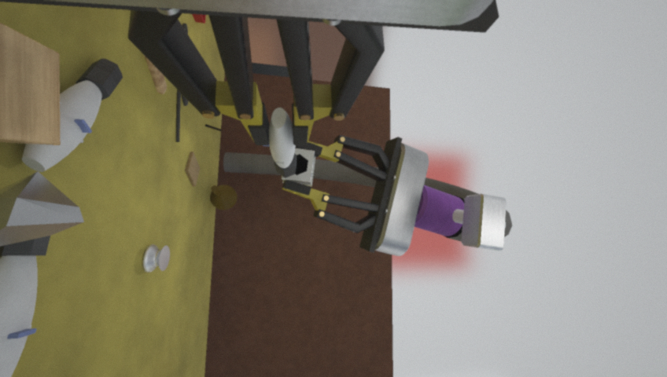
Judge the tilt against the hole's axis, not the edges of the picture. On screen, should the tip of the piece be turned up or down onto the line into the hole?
up
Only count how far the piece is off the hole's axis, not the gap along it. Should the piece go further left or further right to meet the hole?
right
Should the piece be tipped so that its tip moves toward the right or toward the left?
Its tip should move toward the right.
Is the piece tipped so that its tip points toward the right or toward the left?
Its tip points toward the left.
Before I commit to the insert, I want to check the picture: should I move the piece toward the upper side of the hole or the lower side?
Move it toward the upper side in the picture.
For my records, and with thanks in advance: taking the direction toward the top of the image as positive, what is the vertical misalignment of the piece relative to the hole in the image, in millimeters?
-4 mm
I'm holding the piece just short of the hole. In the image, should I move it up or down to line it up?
up
